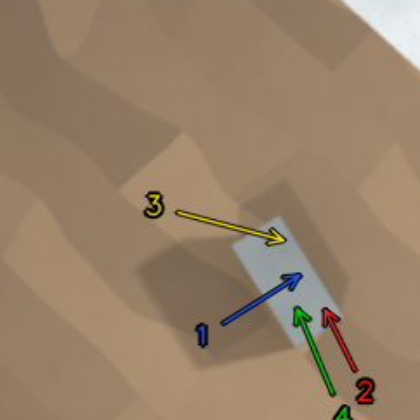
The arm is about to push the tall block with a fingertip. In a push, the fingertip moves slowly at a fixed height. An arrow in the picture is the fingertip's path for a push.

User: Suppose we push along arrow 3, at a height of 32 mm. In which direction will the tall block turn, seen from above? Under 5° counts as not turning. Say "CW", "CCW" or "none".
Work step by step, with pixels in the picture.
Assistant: The push goes from (177, 212) to (283, 240).
In the picture, it goes mostly right.
The center of mass is at (288, 285).
The push's line passes above the center of mass.
Pushing right, above the center of mass, turns it clockwise.
Answer: CW
